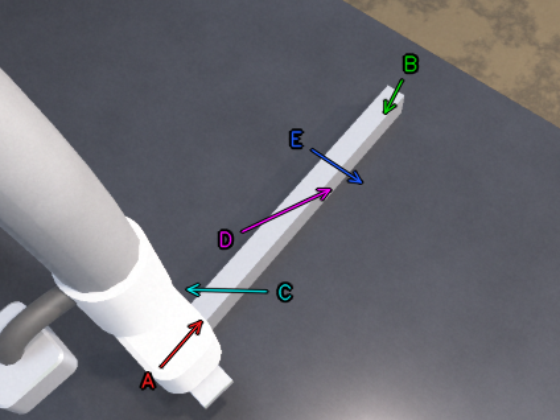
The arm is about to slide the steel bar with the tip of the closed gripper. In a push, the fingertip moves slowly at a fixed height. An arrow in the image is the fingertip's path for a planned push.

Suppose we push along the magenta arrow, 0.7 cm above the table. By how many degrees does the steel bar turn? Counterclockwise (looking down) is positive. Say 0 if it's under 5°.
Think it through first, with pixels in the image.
The push goes from [242, 231] to [329, 189].
In the image, it goes mostly right.
The center of mass is at [304, 201].
The push's line passes through the center of mass.
Pushing right, through the center of mass, slides it with almost no turn.
Answer: 0
